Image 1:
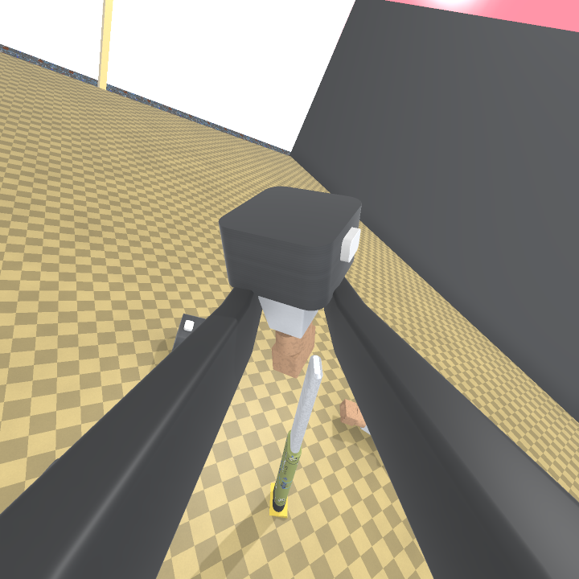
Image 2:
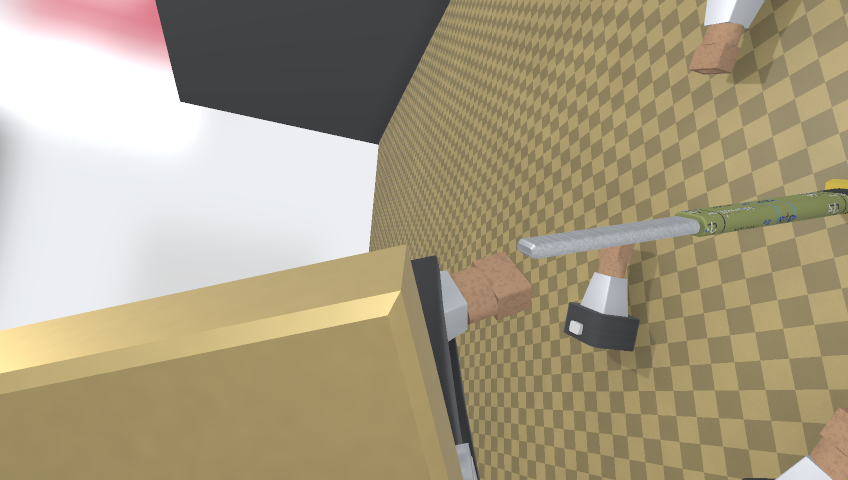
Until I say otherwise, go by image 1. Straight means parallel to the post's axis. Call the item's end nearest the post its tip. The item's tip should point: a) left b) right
a
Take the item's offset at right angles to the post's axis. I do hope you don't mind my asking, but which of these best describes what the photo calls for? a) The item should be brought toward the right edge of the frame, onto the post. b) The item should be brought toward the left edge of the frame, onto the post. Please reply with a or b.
a
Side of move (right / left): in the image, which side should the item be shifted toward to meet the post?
Right
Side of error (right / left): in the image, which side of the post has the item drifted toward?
Left
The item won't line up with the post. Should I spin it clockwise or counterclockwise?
Spin it 26° counterclockwise.
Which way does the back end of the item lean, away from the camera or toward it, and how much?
Toward the camera, 4 degrees.
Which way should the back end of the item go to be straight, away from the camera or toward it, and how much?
Away from the camera, 4 degrees.
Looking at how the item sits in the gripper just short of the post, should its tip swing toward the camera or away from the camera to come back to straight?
Its tip should swing 4° toward the camera.
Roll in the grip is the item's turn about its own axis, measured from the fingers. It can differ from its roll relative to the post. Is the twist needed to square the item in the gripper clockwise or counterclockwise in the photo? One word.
counterclockwise
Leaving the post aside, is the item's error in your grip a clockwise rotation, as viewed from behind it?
Yes
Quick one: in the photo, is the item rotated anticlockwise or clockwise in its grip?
It's rotated clockwise in its grip.
